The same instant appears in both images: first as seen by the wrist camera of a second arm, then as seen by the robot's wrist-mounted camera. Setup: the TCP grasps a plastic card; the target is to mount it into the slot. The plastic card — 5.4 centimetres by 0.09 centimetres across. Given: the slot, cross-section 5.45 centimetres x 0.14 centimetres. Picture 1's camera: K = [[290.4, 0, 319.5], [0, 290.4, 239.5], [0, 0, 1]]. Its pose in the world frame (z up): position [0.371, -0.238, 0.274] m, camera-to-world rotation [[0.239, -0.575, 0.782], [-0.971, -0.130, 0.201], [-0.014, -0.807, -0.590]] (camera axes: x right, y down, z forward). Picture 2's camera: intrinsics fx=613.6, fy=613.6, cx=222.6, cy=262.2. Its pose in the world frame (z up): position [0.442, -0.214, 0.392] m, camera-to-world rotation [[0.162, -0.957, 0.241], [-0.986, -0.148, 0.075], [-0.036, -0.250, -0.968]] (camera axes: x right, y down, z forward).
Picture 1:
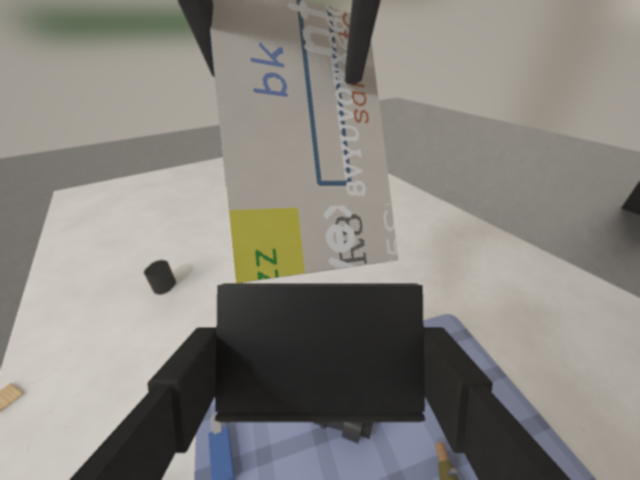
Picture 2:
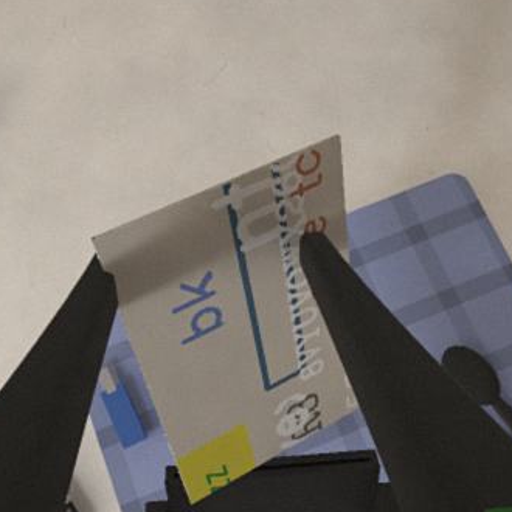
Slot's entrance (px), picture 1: (320, 284)
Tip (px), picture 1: (327, 270)
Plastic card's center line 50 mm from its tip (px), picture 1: (309, 109)
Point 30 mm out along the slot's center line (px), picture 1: (320, 184)
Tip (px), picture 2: (278, 452)
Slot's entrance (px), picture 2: (271, 466)
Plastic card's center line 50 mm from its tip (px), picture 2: (251, 320)
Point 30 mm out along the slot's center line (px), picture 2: (269, 393)
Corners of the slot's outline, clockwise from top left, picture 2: (176, 472), (365, 456), (366, 460), (176, 476)
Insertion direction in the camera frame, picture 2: [0.07, 0.80, 0.60]
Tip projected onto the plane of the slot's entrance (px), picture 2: (278, 461)
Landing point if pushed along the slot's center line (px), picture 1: (327, 283)

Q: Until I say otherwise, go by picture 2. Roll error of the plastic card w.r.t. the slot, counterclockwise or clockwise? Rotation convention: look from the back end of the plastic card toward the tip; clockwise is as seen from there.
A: Counterclockwise

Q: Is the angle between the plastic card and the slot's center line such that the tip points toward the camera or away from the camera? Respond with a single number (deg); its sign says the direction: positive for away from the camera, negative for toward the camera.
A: 0.7

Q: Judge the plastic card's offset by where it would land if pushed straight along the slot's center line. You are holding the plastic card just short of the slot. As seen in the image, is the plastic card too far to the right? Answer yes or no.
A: Yes

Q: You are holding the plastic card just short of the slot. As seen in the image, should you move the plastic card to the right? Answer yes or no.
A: No

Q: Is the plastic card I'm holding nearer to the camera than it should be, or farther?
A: It's farther than it should be.

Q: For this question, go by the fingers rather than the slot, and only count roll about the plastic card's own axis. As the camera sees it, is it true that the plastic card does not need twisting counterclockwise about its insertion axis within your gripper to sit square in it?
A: Yes

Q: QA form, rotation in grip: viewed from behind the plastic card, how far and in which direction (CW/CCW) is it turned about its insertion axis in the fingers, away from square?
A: 24.7° CCW

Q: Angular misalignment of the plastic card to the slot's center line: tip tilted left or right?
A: Right
